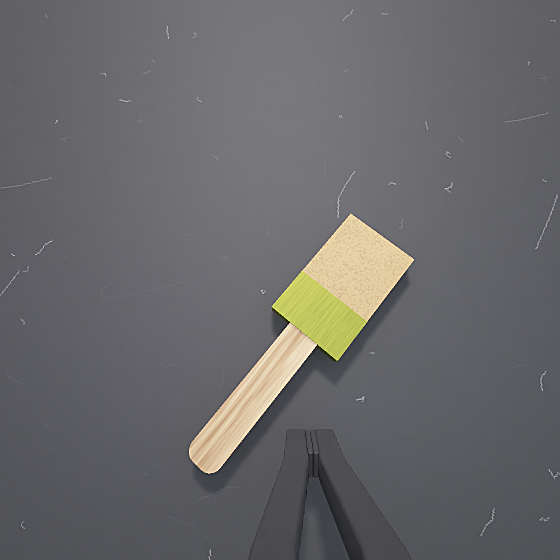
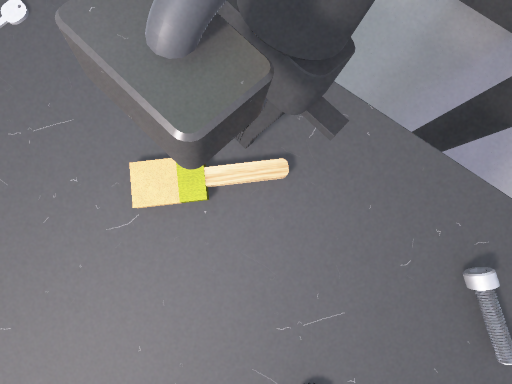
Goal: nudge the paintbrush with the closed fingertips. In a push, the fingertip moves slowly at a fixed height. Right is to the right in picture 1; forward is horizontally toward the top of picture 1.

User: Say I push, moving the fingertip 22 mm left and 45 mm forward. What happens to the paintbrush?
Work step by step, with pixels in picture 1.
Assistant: The push goes from (309, 440) to (265, 347).
In picture 1, it goes mostly up.
The center of mass is at (311, 324).
The push's line passes left of the center of mass.
Pushing up, left of the center of mass, turns it clockwise.
Answer: It slides, and turns clockwise by about 25° (seen from above).
